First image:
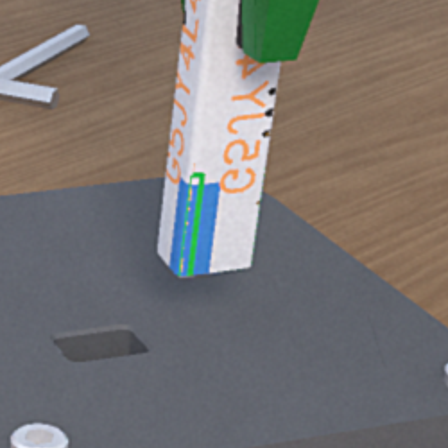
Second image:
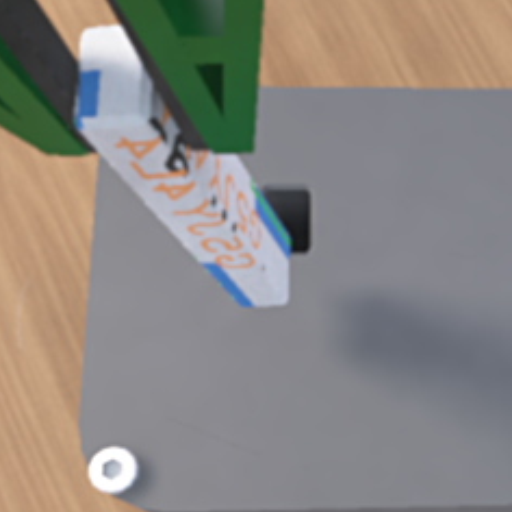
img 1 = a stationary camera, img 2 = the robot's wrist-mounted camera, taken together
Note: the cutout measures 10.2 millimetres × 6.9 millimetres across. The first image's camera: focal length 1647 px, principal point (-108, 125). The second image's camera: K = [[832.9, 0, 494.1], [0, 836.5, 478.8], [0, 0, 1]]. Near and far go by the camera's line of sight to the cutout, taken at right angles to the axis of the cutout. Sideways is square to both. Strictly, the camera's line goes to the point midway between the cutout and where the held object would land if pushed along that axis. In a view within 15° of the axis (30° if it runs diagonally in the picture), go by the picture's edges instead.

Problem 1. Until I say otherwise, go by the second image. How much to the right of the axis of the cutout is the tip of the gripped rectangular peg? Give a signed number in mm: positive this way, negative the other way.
-5.3

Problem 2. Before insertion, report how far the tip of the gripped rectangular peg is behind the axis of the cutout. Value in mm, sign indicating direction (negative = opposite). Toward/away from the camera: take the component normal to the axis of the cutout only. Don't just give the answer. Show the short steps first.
The second image: tip at (265, 272), cutout at (286, 219)
The first image: tip at (203, 262), cutout at (101, 342)
Let g be the gap along the axis, d the offset away from the second image's camera, and s the offset to the right in the second image
s ≈ -5.3 mm
In the second image it looks -5.2 mm out along the axis: 0.51 g + 0.86 d + 0.03 s = -5.2
In the first image it looks 10.2 mm out along the axis: 0.89 g - 0.32 d + 0.32 s = 10.2
Solving: g = 9.3 mm, d = -11.4 mm
=> -11.4

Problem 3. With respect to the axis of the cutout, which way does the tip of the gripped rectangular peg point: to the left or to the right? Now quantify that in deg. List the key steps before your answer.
Tip at (265, 272)
30 mm back along its center line: (154, 127)
If it were straight, that would be at (196, 127)
The difference has a component of 39.1 px to the left
At about 10.92 px/mm, that's 39.1 / 10.92 = 3.6 mm
Its tail end leans asin(3.6 / 30) = 7° that way, so its tip points to the right
=> 7° right
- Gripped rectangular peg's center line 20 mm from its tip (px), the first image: (222, 112)
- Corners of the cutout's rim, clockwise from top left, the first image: (51, 335), (129, 324), (152, 349), (72, 361)
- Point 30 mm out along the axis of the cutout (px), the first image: (110, 105)
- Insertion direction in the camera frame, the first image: [0.01, 0.94, 0.34]
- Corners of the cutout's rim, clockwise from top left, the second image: (262, 187), (311, 187), (310, 252), (260, 252)
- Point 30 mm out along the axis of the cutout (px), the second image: (232, 76)
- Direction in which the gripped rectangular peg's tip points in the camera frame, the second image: [0.08, 0.21, 0.98]
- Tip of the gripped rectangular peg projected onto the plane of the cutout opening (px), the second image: (279, 301)
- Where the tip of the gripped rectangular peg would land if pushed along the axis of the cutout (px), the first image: (199, 331)
